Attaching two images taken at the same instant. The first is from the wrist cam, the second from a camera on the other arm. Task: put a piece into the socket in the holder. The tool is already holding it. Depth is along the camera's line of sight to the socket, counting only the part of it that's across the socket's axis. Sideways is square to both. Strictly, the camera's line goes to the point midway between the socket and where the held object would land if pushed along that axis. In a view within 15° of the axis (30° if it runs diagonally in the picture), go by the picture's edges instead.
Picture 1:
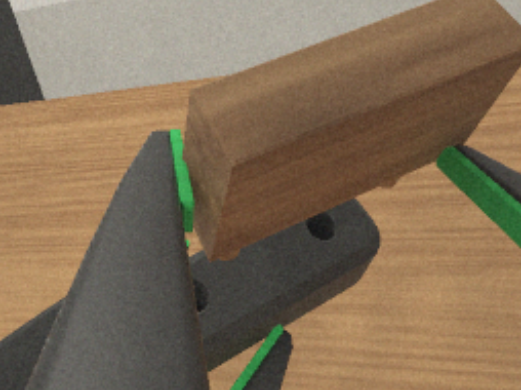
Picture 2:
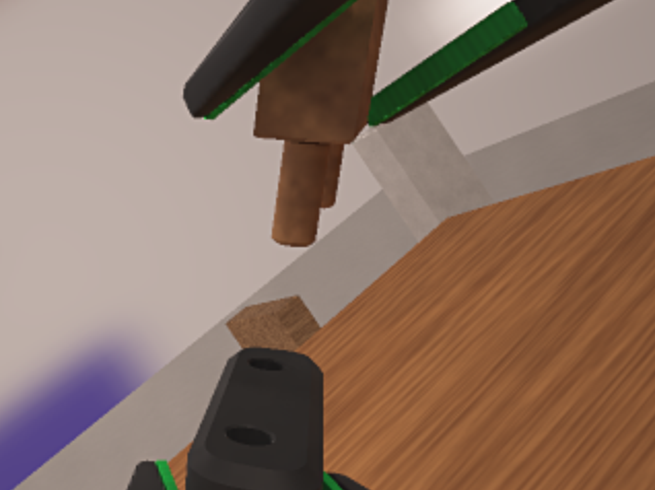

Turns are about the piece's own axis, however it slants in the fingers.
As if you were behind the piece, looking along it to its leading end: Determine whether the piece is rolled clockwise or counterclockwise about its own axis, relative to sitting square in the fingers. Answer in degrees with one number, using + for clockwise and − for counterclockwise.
-24.3
